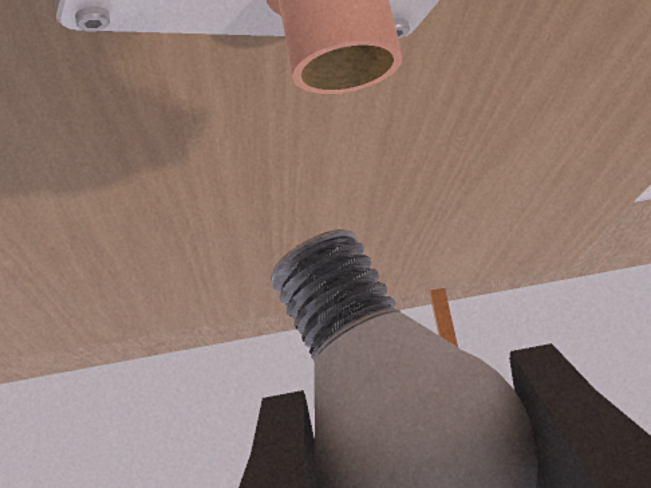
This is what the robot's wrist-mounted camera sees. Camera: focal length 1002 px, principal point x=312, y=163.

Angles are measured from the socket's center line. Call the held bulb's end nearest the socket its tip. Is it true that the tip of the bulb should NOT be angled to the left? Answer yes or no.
yes
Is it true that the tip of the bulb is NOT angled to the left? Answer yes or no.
no
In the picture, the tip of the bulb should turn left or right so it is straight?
right
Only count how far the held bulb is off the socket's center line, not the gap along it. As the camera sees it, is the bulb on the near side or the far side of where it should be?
the near side
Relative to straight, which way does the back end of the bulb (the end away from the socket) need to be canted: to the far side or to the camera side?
Far side
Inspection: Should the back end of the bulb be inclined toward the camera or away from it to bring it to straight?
The back end should be inclined 6° away from the camera.
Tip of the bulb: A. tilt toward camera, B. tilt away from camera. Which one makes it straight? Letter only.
A
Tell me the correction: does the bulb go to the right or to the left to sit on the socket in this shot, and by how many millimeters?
To the right, 10.4 millimeters
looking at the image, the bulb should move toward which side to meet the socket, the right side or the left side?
the right side
